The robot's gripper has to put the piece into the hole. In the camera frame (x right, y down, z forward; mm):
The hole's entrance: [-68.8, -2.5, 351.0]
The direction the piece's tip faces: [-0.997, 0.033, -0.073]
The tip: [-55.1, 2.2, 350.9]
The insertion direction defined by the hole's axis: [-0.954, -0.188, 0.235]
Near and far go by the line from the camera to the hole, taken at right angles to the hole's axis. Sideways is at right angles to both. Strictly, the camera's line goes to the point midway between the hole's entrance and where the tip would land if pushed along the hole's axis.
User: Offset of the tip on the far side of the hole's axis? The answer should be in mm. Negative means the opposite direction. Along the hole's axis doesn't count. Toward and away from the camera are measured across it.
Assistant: 3.3
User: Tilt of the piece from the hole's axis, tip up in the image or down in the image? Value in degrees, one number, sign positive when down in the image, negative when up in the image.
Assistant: 14
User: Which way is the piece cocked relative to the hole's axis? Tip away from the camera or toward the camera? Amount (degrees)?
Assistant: toward, 17°
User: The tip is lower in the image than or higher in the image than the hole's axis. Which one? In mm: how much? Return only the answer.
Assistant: lower, 1.9 mm
